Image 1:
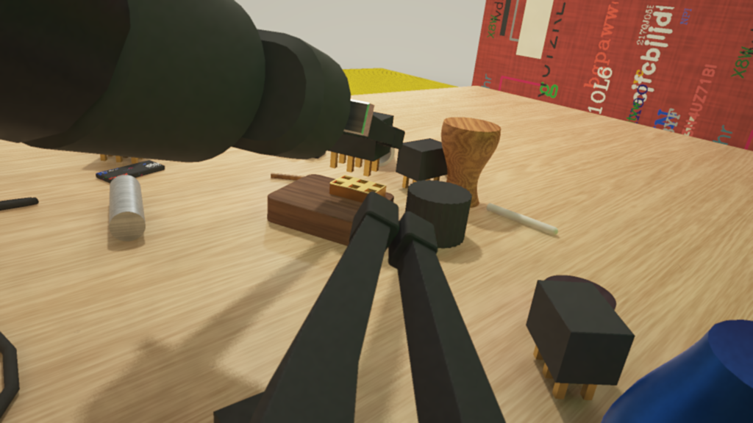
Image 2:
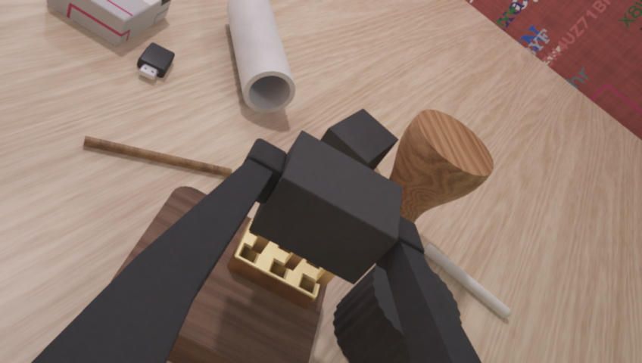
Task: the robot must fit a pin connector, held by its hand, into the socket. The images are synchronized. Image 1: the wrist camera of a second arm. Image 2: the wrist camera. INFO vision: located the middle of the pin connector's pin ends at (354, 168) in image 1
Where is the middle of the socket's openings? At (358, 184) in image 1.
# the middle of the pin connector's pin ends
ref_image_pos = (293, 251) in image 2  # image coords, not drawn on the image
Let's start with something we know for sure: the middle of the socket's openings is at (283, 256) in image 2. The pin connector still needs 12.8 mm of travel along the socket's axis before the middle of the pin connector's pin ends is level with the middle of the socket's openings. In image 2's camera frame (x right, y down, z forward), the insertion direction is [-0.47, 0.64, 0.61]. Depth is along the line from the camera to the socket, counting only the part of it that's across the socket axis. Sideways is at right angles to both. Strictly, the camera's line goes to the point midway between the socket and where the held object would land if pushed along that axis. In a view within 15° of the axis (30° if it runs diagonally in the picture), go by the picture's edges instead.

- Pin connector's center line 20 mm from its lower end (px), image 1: (356, 139)
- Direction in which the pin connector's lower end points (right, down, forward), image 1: [-0.10, 0.91, 0.40]
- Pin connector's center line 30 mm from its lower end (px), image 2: (337, 196)
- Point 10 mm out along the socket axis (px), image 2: (295, 241)
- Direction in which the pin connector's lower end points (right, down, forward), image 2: [-0.47, 0.64, 0.61]
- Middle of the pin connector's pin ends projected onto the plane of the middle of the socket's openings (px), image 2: (277, 272)
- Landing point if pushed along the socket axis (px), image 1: (352, 187)
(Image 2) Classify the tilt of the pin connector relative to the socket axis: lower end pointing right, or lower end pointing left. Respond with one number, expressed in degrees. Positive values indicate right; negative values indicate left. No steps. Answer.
0.0
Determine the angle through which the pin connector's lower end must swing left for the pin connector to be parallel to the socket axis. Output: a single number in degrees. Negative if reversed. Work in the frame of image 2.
0.0
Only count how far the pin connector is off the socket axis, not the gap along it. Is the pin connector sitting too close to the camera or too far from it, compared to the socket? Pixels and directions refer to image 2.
Too close
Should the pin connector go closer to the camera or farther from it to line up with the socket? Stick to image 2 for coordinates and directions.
Farther
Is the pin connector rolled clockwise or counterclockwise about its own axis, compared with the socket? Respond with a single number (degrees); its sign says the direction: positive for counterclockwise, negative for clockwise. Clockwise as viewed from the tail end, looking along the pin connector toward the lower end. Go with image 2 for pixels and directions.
0.7
